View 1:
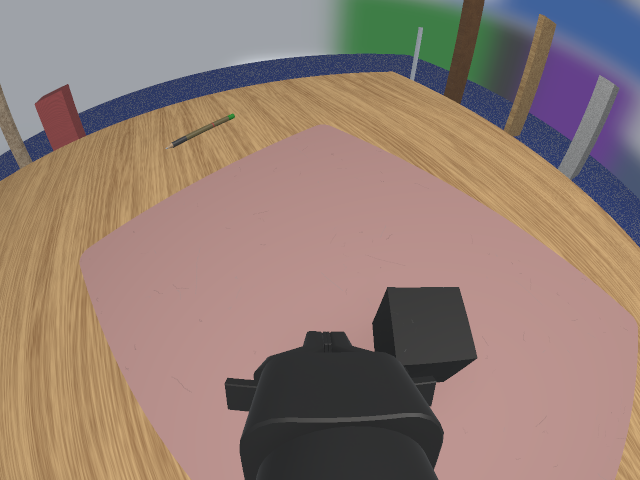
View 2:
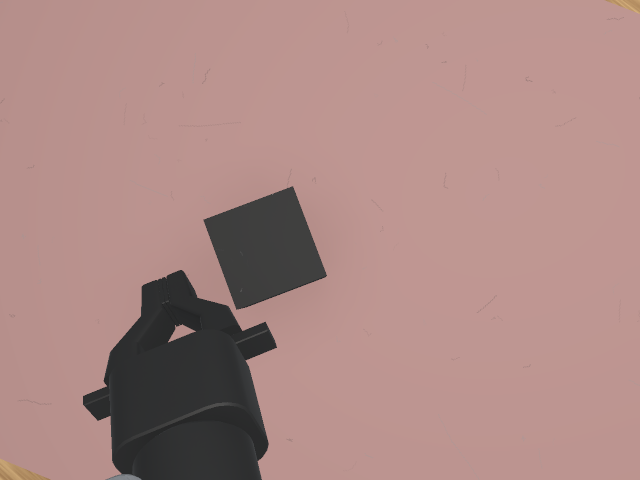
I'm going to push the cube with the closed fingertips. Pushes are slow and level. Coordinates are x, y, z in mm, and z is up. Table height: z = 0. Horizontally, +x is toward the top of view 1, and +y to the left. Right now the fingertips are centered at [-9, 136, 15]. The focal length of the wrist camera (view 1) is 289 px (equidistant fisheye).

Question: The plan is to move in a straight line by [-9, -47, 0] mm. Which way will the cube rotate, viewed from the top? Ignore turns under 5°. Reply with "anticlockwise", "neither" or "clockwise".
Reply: anticlockwise
